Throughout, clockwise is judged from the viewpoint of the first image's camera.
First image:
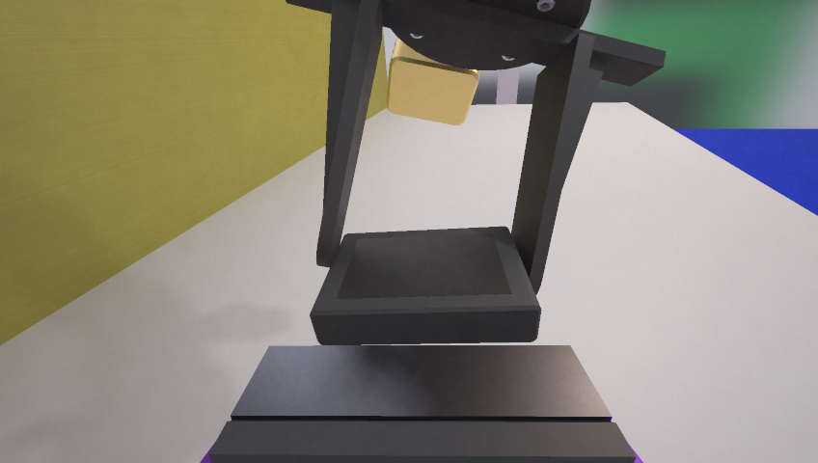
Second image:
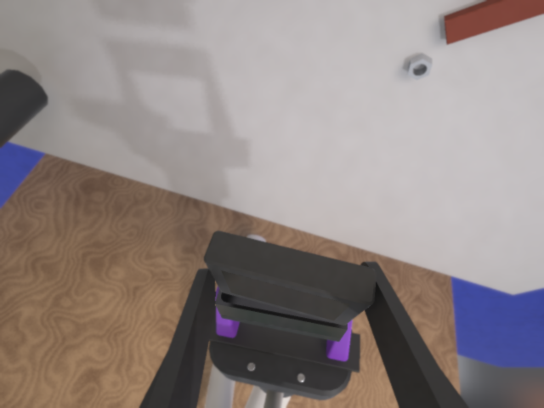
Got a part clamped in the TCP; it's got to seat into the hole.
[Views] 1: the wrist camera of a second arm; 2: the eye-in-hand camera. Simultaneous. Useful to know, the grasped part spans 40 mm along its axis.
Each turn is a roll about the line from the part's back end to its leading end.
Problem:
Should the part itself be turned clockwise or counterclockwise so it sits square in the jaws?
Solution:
clockwise
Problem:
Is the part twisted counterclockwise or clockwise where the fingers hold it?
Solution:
counterclockwise
